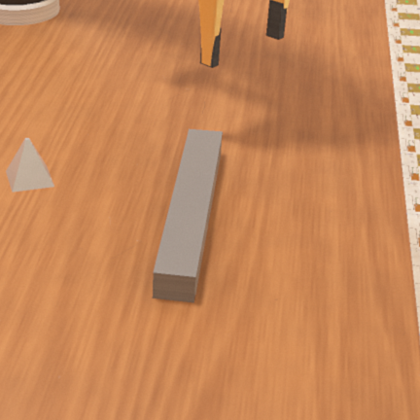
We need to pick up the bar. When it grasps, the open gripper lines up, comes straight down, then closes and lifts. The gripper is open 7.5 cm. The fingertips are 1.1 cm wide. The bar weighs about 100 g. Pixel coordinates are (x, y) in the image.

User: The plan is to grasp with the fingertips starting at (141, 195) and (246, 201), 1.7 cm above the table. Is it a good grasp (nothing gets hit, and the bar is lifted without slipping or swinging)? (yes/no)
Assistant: yes
